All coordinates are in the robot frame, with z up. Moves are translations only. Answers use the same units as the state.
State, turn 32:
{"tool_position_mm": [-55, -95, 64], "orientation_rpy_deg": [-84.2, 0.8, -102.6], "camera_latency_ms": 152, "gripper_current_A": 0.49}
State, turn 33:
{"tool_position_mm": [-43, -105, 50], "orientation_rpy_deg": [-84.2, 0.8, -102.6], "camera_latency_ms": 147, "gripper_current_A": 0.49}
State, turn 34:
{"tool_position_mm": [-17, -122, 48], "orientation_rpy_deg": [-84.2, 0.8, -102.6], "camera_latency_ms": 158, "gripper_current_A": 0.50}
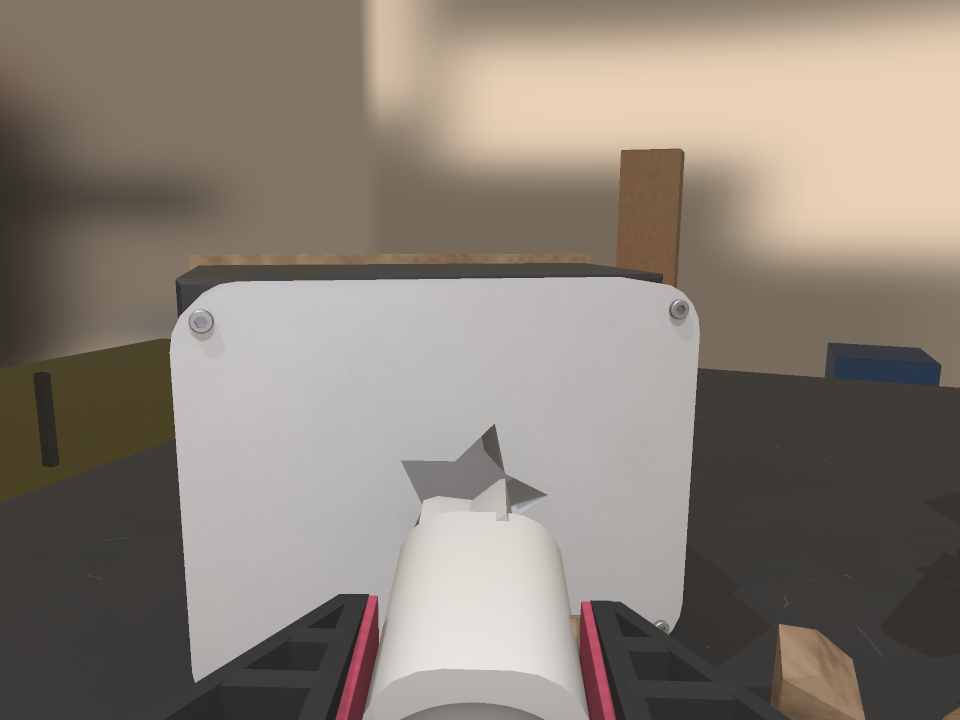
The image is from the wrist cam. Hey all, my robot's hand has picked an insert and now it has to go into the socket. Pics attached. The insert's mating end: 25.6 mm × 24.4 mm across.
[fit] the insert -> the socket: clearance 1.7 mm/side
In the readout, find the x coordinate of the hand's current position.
-17

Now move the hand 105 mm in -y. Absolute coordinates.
[-17, -227, 48]

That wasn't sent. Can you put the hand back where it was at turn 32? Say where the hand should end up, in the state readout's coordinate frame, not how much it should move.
[-55, -95, 64]
